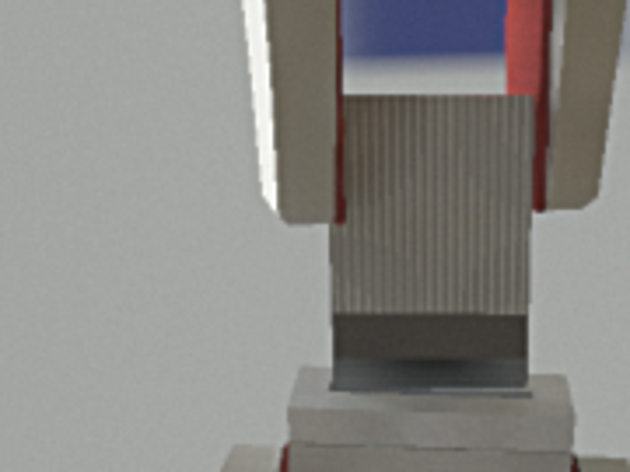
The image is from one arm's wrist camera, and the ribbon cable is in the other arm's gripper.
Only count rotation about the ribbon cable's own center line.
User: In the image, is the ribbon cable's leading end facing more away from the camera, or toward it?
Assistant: away

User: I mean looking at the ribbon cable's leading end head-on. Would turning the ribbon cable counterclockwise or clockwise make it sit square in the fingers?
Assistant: clockwise

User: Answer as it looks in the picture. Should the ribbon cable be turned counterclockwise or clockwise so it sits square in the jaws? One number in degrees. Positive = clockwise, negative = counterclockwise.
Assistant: -16.9
